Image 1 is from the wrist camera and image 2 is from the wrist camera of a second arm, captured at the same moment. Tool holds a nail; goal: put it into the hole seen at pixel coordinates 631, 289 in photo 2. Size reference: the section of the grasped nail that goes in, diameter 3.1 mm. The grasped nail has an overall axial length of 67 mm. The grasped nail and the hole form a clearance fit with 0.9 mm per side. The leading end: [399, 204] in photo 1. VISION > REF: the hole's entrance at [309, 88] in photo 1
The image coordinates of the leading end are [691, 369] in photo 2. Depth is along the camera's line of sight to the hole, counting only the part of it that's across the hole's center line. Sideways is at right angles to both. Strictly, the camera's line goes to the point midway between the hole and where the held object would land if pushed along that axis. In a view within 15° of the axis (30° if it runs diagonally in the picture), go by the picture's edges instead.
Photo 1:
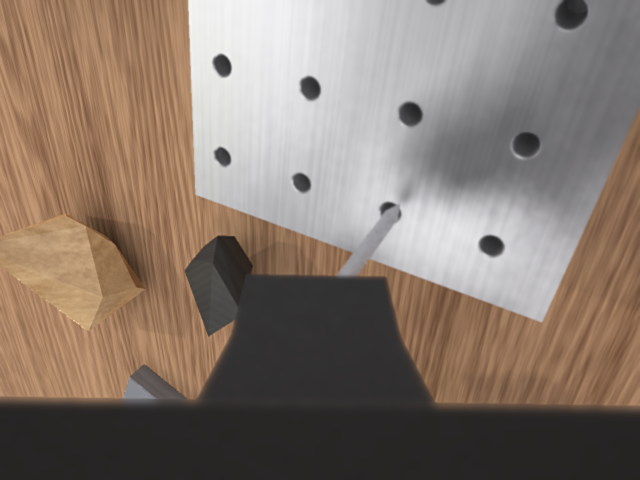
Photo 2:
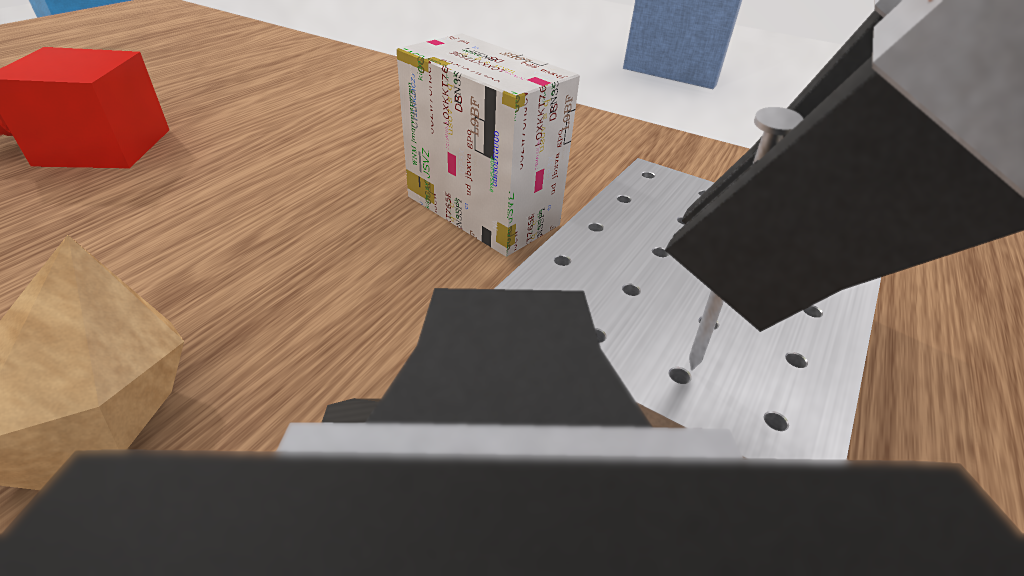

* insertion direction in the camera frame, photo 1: [0.45, -0.46, 0.77]
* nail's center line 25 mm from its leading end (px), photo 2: [715, 300]
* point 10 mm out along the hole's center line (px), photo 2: [638, 261]
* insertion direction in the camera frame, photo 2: [-0.05, 0.76, 0.65]
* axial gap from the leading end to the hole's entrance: 0.5 mm
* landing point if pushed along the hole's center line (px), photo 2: [691, 371]
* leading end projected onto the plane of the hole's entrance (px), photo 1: [400, 204]

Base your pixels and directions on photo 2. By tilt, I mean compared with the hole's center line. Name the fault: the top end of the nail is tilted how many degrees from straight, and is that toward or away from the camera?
7.5 degrees toward the camera

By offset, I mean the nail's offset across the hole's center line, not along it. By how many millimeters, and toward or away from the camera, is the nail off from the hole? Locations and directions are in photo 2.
23.6 mm toward the camera.

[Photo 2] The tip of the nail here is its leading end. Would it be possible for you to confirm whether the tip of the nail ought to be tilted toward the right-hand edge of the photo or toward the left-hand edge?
It ought to be tilted toward the left-hand edge.

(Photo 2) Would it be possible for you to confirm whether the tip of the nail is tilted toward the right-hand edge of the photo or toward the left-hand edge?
It is tilted toward the right-hand edge.

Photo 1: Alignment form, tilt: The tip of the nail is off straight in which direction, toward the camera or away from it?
The tip is off straight by 6.9° toward the camera.

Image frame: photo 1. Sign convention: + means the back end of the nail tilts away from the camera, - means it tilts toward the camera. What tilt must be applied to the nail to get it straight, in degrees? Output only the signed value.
-6.9
